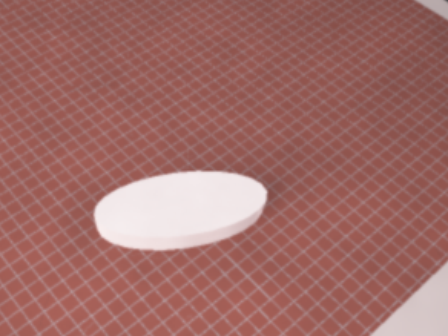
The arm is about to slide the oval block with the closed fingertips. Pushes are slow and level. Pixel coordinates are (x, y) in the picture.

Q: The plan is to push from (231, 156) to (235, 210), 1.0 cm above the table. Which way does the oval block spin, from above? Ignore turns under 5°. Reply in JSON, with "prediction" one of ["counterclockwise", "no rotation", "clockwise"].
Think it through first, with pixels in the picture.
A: In the picture, it goes mostly down.
The center of mass is at (181, 210).
The push's line passes right of the center of mass.
Pushing down, right of the center of mass, turns it clockwise.
Answer: {"prediction": "clockwise"}
